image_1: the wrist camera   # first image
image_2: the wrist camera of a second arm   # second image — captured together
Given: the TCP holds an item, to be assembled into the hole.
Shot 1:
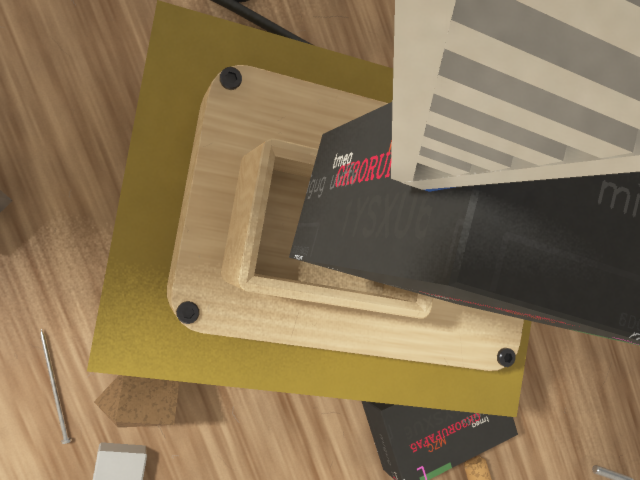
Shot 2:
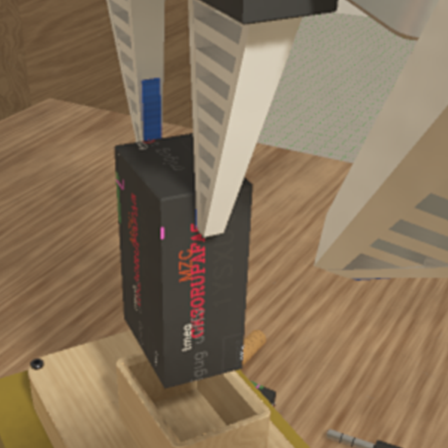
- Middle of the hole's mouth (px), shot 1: (351, 232)
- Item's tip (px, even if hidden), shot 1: (391, 222)
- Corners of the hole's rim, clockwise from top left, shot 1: (277, 155), (438, 192), (419, 303), (255, 276)
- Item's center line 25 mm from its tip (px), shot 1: (445, 221)
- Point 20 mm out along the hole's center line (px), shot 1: (381, 232)
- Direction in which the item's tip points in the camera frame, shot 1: [-0.31, -0.02, 0.95]
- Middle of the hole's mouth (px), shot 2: (189, 385)
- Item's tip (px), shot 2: (180, 343)
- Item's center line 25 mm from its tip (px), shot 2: (179, 285)
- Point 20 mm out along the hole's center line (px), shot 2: (189, 343)
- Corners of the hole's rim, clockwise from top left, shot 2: (127, 362), (197, 340), (257, 410), (180, 438)
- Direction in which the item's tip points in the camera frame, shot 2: [0.03, 0.82, 0.57]
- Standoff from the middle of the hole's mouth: 19.2 mm
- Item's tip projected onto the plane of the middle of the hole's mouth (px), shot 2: (180, 384)
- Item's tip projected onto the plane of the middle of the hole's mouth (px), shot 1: (361, 223)
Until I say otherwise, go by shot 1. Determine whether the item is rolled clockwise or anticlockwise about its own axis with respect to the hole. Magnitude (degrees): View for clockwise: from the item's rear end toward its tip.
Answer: 5° clockwise
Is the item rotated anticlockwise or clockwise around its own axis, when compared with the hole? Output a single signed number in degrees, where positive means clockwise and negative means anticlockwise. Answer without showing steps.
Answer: 5
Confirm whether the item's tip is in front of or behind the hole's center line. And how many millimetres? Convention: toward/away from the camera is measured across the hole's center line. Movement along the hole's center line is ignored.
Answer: 2.8 mm behind
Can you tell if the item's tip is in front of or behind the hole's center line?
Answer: Behind
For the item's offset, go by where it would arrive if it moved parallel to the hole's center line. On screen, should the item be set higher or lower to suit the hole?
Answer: lower
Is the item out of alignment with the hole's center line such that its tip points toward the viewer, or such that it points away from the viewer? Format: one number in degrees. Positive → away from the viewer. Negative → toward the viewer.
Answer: 0
